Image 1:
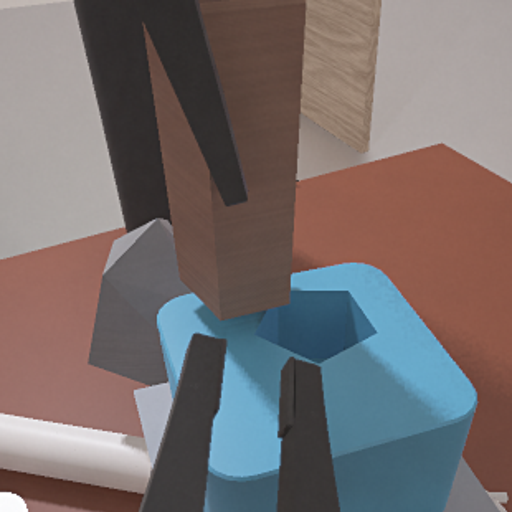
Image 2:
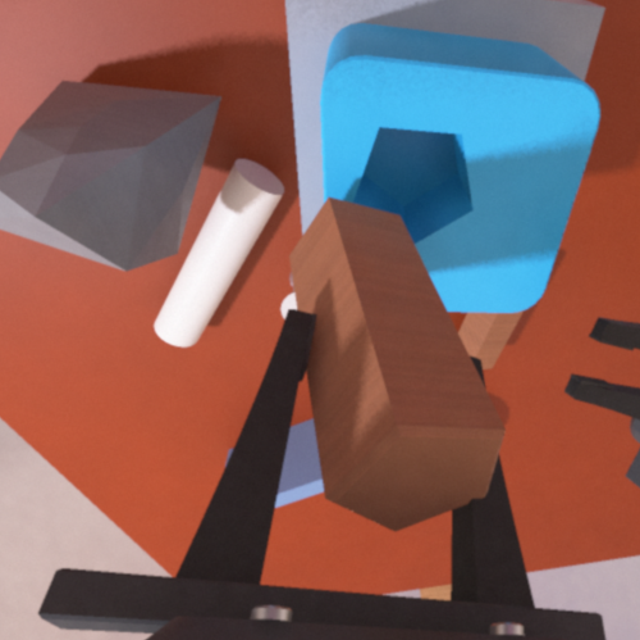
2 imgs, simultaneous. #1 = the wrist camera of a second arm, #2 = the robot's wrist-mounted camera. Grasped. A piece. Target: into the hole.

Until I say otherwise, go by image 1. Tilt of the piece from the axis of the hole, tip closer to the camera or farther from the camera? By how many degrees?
9 degrees farther
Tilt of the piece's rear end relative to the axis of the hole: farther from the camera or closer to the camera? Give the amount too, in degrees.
9 degrees closer
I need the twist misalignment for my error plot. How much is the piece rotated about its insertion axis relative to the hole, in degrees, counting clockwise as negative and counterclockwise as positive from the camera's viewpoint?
-16°
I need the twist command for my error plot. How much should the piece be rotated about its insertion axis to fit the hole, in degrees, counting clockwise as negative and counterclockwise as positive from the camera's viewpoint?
16°
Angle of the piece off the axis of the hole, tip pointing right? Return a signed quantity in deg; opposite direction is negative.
-2
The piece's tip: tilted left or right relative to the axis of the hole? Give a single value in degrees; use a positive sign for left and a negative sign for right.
+2
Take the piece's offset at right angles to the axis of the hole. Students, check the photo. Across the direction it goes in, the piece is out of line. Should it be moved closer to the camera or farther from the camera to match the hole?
Closer
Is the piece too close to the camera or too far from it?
Too far
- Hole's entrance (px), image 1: (315, 321)
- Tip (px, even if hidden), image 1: (240, 281)
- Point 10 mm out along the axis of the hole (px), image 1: (316, 293)
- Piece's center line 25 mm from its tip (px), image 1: (237, 212)
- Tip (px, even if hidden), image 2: (350, 249)
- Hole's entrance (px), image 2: (415, 187)
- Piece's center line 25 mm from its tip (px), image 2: (366, 299)
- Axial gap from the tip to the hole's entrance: 5.6 mm
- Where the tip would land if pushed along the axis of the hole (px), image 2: (350, 239)
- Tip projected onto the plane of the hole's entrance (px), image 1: (241, 297)
